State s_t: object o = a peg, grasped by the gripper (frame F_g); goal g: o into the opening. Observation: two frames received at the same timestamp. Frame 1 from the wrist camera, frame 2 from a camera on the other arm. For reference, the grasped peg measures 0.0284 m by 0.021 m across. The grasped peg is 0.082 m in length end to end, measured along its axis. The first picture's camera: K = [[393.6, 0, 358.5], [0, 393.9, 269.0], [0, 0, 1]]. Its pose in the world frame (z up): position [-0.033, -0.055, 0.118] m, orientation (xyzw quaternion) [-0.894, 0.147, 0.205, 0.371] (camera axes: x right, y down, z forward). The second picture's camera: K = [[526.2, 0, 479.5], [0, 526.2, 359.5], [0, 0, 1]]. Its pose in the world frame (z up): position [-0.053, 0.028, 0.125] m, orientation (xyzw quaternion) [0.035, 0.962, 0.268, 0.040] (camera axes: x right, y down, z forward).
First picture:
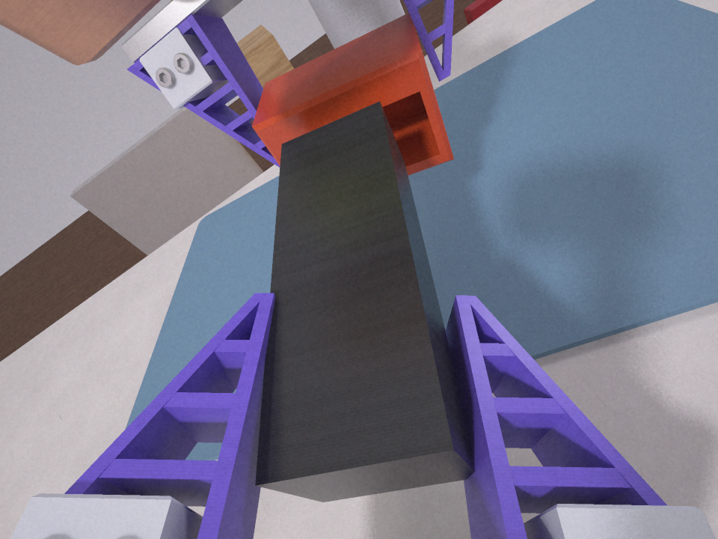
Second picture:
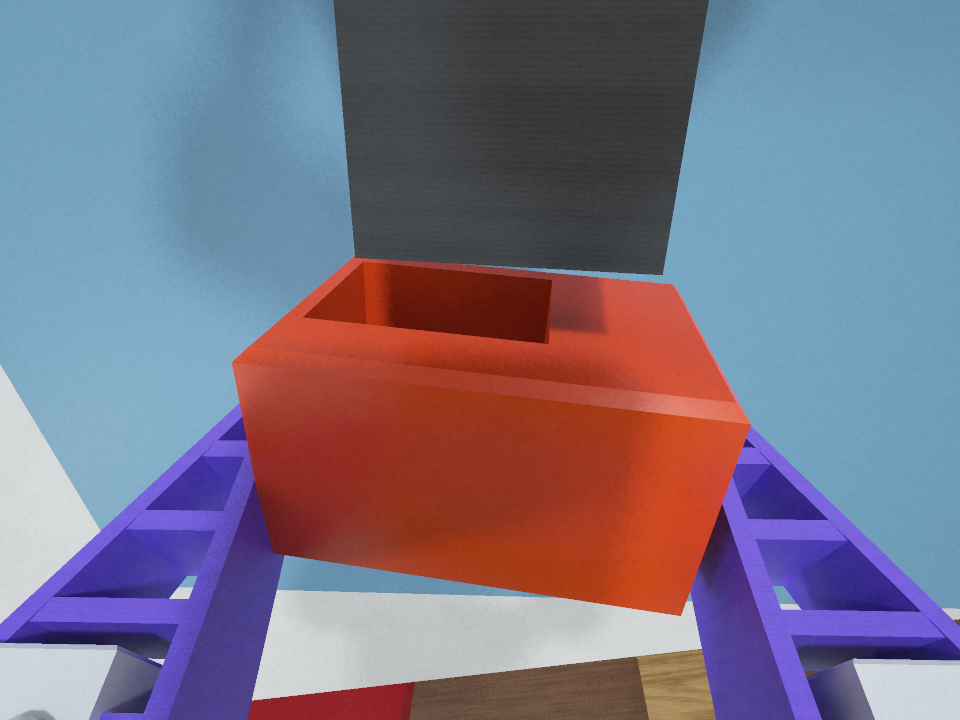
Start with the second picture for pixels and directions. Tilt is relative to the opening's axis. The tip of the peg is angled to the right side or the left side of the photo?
It is angled to the right side.
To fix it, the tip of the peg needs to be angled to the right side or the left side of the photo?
It needs to be angled to the left side.
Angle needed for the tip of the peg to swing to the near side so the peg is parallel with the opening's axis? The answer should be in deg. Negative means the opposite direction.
-3.6
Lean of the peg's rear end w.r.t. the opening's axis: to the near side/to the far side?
Far side
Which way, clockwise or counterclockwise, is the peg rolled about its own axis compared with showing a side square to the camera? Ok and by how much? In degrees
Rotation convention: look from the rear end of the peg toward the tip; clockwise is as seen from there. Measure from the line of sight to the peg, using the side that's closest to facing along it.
Clockwise, 4.7 degrees
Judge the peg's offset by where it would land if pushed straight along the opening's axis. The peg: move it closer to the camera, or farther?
Farther
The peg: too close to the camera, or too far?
Too close
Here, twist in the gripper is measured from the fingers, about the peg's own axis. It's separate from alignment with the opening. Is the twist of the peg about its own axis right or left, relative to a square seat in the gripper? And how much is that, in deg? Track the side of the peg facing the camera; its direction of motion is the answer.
Right, 22.5 degrees
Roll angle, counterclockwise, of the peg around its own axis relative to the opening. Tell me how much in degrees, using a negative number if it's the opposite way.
-0.9
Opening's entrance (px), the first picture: (384, 143)
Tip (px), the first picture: (345, 154)
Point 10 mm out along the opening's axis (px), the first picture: (386, 162)
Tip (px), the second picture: (513, 241)
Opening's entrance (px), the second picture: (441, 296)
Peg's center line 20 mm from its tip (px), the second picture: (523, 28)
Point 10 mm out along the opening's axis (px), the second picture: (443, 221)
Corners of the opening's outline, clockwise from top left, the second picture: (302, 317), (363, 261), (552, 279), (548, 344)
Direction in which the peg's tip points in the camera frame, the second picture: [-0.02, 0.91, 0.42]
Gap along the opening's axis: 10.3 mm
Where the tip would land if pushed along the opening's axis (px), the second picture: (506, 326)
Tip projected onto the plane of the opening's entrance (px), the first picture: (346, 134)
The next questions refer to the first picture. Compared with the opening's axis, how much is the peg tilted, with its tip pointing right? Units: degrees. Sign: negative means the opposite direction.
-3.5
